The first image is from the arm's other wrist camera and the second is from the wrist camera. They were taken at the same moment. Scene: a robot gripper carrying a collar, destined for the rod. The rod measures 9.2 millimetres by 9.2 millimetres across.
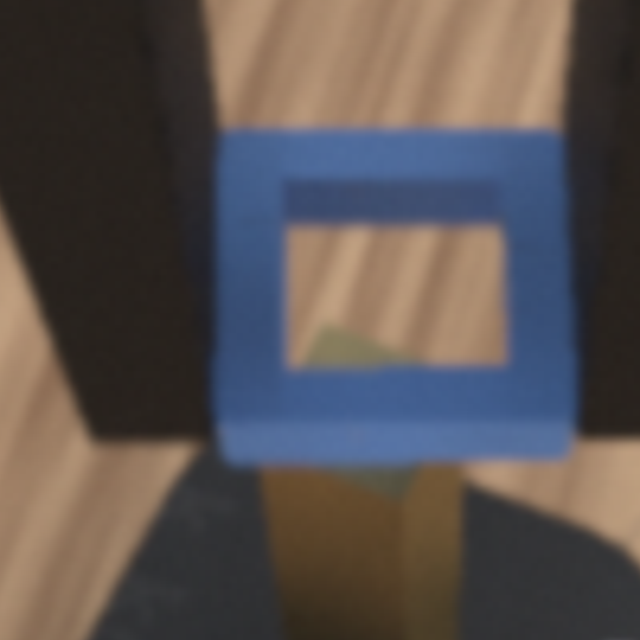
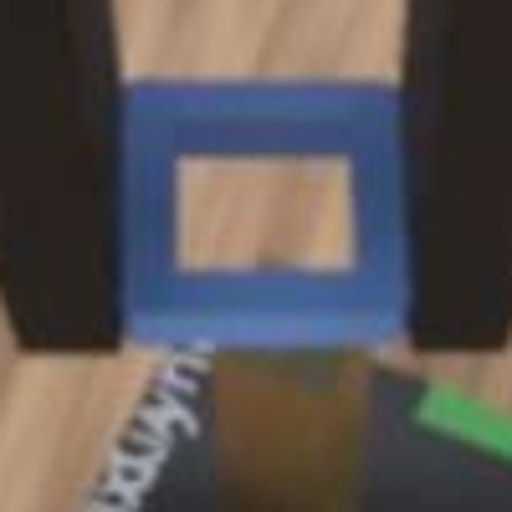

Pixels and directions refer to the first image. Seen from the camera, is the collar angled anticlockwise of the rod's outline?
Yes
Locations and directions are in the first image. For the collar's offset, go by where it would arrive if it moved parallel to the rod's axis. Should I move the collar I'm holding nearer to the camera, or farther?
I should move it farther.
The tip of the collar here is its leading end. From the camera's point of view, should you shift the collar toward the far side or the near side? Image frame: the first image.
The far side
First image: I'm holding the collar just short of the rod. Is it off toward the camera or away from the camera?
It's off toward the camera.
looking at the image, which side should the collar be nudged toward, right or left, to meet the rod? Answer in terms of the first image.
left
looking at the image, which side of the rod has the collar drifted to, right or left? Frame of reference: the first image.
right
